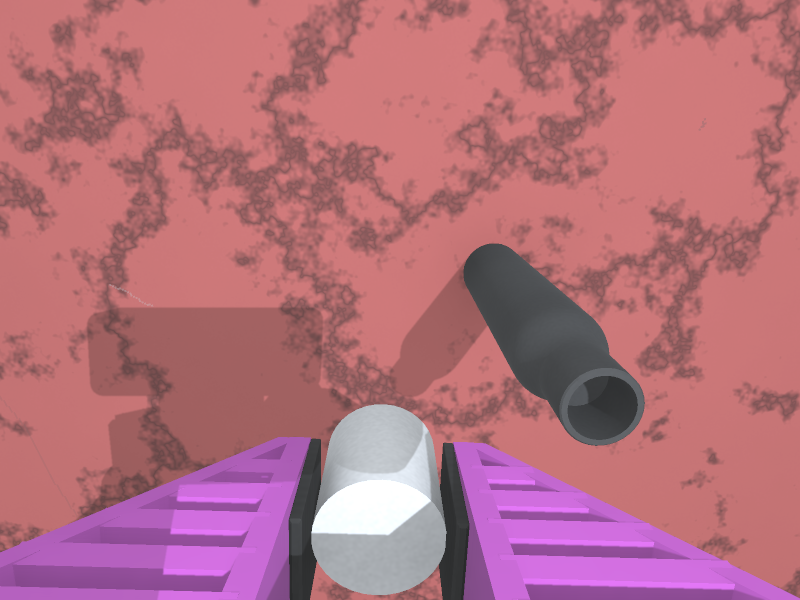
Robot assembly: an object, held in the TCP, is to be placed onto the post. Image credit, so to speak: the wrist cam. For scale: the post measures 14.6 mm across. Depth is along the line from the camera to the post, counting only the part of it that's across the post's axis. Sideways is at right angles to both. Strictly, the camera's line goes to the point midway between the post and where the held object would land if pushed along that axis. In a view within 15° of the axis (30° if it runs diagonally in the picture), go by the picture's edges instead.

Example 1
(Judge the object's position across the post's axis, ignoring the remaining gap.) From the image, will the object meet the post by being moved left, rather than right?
No
